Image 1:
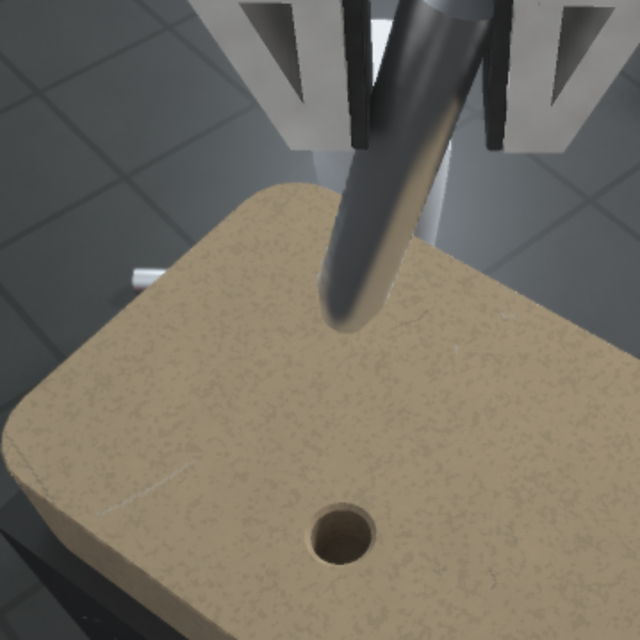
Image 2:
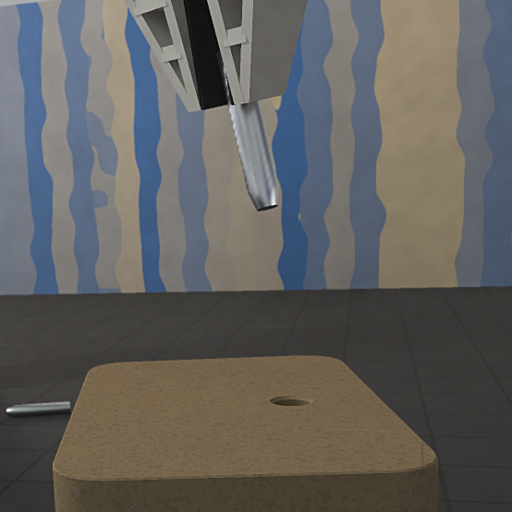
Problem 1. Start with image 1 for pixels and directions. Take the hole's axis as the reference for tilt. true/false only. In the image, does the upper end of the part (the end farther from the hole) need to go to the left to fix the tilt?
true

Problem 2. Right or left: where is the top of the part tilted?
right

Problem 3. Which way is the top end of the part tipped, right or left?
It's tipped right.

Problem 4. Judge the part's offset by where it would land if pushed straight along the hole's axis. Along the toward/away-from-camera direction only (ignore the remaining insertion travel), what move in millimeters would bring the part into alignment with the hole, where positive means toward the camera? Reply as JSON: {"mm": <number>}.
{"mm": 2.1}

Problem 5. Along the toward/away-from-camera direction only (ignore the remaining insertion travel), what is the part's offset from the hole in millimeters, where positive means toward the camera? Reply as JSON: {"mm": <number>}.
{"mm": -2.1}

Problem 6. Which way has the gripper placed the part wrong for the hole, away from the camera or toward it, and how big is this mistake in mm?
Away from the camera, 2.1 mm.

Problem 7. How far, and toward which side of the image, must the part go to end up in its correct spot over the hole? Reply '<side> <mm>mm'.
left 3.8mm
